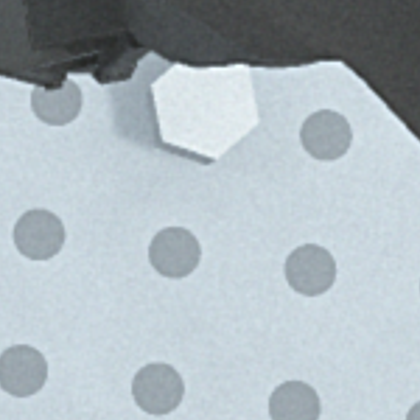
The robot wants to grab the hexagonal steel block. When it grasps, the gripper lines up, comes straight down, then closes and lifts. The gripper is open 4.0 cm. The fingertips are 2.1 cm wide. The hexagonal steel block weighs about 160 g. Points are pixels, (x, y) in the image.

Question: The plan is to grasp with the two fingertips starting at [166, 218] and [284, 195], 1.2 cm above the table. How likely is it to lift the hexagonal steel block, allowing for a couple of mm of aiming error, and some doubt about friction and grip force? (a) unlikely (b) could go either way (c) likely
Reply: a
